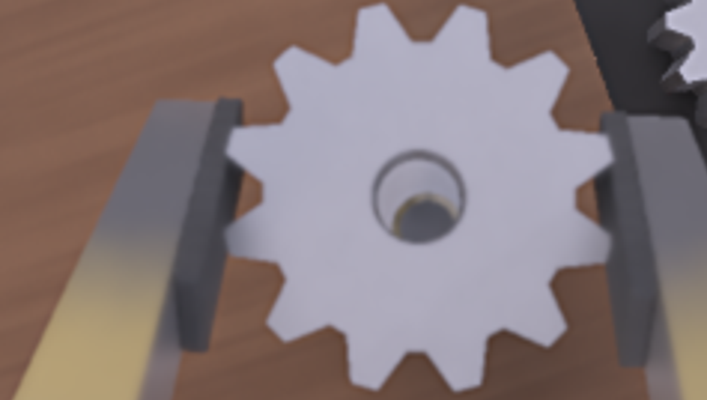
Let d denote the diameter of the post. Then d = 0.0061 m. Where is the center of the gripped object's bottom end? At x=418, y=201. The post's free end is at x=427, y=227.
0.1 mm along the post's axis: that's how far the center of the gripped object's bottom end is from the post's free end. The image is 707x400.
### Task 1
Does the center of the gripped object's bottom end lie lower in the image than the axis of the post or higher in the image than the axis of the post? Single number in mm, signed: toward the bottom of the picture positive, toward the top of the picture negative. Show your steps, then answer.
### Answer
Leading end at x=418, y=201, post at x=427, y=227
Gap along the axis ≈ 0.1 mm
Pushed straight on, it lands at x=418, y=201
Its miss has a component of 26.5 px toward the top of the picture
Scale that way ≈ 11.6 px/mm
Offset = 26.5 / 11.6 = 2.3 mm
Final answer: -2.3
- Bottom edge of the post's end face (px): x=427, y=255
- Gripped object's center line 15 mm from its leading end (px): x=418, y=197
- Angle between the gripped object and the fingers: 37 degrees
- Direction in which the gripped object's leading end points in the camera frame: [-0.04, 0.22, 0.97]
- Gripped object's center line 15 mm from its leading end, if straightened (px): x=418, y=197
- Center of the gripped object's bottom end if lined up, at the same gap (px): x=427, y=227
